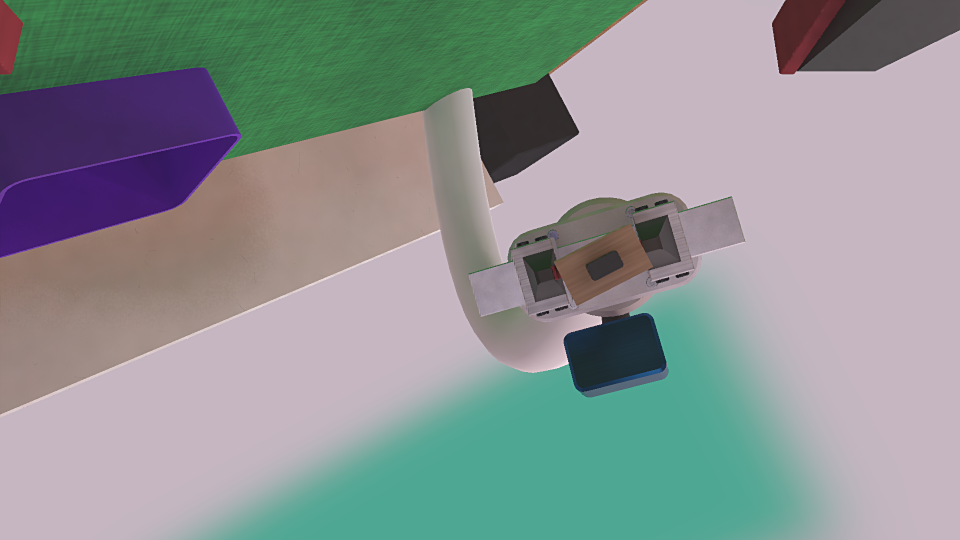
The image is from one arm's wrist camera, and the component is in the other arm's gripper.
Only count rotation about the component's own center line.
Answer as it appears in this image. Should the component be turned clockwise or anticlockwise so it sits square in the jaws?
clockwise
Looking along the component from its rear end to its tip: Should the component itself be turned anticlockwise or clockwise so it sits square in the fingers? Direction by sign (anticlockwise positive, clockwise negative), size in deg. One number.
+11
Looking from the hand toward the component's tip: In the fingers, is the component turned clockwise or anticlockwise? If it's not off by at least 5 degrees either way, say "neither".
clockwise
